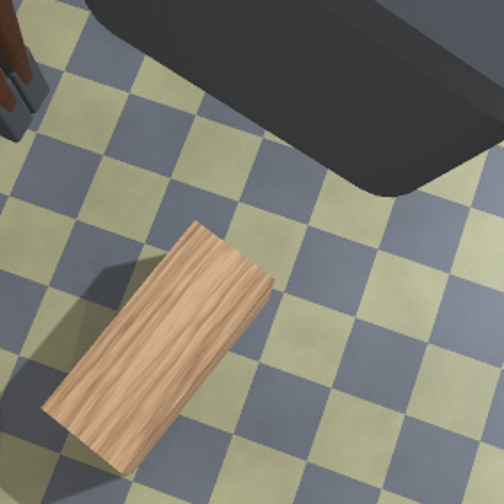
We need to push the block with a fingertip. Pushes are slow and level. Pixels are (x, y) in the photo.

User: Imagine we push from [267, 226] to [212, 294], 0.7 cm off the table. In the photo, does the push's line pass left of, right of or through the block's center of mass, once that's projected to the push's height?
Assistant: Through it

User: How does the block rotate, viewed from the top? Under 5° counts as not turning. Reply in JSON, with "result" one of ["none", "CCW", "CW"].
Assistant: {"result": "none"}
